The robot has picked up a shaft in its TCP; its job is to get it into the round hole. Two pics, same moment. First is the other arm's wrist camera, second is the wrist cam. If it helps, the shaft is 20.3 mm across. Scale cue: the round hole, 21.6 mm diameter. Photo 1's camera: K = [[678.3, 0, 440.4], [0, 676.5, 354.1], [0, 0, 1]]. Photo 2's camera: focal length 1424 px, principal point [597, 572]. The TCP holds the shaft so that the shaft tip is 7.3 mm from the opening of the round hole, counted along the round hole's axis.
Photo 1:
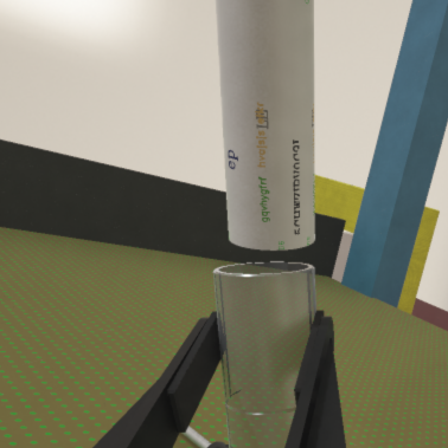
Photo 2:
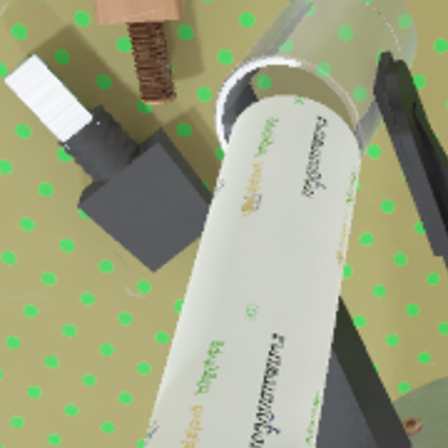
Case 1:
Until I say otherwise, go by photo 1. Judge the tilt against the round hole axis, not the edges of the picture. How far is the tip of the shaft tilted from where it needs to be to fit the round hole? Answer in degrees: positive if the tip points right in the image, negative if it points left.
-2°
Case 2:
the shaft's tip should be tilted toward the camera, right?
yes
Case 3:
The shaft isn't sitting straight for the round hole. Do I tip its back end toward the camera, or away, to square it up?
Away
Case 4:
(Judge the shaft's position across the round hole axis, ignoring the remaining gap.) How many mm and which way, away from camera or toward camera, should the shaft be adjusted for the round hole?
2 mm away from the camera.
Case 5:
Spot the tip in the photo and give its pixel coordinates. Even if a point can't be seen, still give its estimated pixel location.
[272, 238]
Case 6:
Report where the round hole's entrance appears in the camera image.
[264, 267]
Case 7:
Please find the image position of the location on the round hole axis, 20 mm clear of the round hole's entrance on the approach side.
[258, 184]
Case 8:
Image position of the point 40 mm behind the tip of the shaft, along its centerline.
[267, 59]
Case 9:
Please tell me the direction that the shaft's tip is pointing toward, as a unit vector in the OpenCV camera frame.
[-0.07, 0.91, 0.42]
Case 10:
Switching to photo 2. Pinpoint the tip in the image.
[295, 154]
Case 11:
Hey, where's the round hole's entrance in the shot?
[288, 131]
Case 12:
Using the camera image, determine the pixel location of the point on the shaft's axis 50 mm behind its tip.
[250, 358]
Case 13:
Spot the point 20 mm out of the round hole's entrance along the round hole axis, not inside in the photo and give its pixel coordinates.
[254, 182]
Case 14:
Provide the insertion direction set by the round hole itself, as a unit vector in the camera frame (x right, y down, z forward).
[0.08, -0.62, 0.78]
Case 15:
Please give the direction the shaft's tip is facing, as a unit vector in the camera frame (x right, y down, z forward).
[-0.02, -0.74, 0.67]
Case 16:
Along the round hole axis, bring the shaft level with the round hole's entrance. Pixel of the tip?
[306, 136]
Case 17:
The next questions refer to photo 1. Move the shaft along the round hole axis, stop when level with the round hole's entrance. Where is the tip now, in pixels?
[274, 268]
